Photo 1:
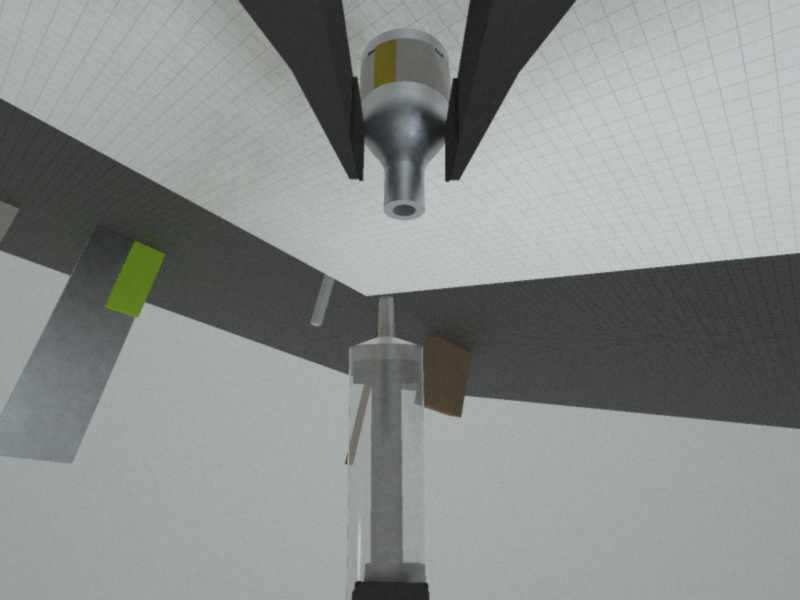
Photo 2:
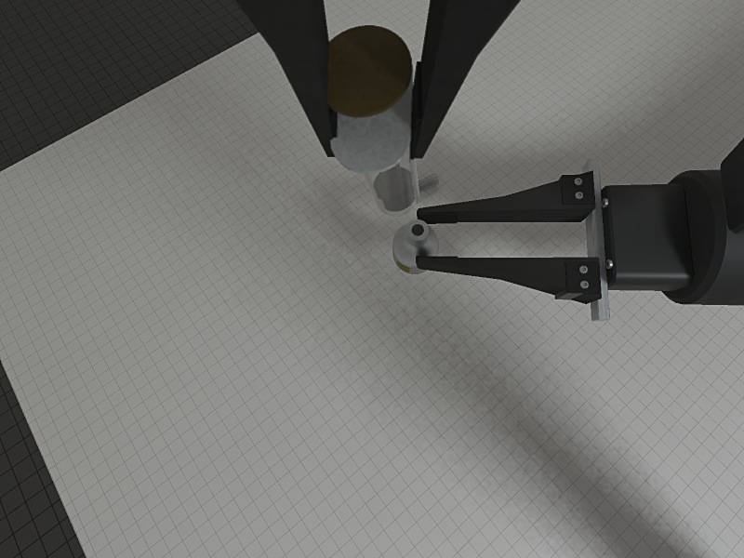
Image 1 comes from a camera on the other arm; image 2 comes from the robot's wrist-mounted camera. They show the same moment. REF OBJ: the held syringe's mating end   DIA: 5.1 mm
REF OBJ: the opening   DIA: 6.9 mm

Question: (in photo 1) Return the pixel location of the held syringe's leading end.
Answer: [386, 298]
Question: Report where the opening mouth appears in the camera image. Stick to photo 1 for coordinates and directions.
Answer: [404, 210]
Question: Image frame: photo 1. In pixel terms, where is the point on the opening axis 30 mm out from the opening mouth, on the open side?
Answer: [403, 308]
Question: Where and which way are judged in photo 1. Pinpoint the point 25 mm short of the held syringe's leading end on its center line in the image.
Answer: [386, 383]
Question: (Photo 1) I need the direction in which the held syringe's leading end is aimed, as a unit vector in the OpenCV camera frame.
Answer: [-0.01, -0.97, 0.23]
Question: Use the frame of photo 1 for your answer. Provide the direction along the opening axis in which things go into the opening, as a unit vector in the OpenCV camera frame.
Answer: [0.00, -0.95, 0.32]
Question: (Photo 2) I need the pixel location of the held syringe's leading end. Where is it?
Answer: [399, 205]
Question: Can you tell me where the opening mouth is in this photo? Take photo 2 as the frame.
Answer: [417, 230]
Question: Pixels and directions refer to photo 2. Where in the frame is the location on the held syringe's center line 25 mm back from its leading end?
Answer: [394, 186]
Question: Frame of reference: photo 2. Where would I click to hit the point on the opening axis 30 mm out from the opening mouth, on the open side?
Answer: [420, 211]
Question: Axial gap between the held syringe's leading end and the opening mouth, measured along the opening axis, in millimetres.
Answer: 23.7 mm
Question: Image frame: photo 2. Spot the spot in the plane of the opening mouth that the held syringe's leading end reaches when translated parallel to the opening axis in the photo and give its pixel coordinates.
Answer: [399, 220]
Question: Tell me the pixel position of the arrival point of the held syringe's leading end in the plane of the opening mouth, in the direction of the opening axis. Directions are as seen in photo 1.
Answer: [387, 226]
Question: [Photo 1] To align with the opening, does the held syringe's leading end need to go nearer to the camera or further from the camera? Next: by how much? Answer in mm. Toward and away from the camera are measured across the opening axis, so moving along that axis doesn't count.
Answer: 10.3 mm nearer
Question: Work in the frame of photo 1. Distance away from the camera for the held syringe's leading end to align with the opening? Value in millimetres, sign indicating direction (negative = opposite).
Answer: -10.3
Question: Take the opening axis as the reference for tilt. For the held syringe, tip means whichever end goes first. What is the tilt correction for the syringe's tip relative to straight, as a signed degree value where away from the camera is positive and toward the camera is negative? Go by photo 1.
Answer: +5°
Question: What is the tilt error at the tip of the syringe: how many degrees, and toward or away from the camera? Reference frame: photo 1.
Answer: 5° toward the camera
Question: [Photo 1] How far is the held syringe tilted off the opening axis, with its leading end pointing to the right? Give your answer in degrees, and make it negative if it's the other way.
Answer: -1
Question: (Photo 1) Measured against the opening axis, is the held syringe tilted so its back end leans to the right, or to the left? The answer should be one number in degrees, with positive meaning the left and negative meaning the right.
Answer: -1
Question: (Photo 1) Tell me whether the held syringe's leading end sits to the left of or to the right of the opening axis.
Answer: Left
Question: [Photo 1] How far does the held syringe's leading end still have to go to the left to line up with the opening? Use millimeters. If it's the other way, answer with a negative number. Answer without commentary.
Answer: -5.0
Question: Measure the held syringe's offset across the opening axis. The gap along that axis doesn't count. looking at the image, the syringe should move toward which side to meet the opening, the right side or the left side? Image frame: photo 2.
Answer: the right side
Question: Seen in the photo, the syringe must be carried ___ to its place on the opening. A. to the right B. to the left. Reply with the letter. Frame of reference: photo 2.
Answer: A
